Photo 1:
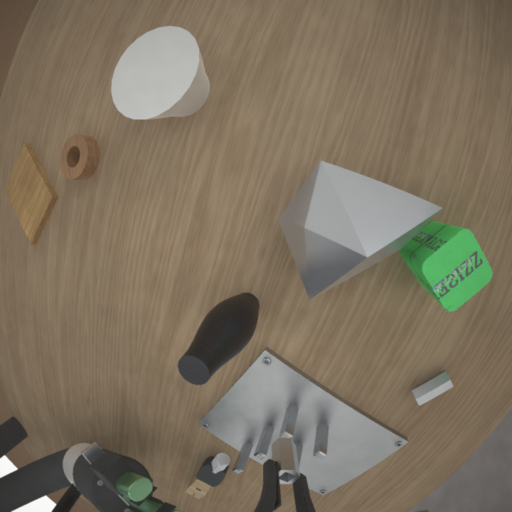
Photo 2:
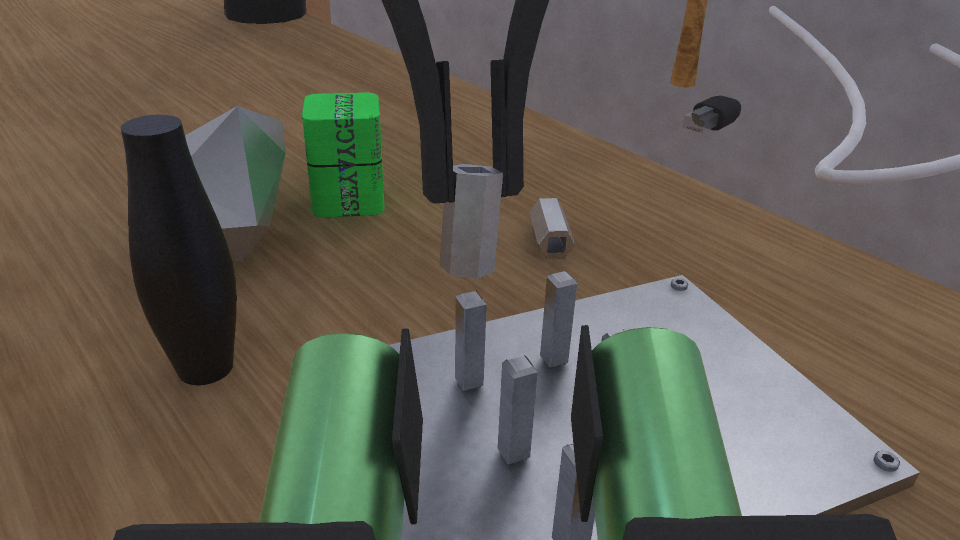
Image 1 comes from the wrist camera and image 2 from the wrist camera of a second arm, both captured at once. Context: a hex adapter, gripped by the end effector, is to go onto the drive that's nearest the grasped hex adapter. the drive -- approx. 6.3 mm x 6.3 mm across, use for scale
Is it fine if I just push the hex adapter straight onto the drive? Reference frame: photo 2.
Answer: No. Tilt the hex adapter's tail end 3.2° to the left and 13.4° toward the viewer, pivoting on its leading end. Move the hex adapter 1.3 mm to the right and 0.8 mm toward the viewer. Then push it straight on.
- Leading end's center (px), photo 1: (283, 444)
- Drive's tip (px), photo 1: (285, 437)
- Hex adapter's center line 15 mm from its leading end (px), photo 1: (285, 462)
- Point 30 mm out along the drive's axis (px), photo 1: (276, 475)
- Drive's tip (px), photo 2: (471, 296)
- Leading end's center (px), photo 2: (466, 269)
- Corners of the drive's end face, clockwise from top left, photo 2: (458, 293), (476, 289), (484, 300), (465, 304)
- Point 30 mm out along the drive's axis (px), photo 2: (473, 192)
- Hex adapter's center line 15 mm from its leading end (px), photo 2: (471, 212)
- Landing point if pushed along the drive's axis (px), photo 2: (466, 294)
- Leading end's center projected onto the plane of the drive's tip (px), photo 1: (285, 435)
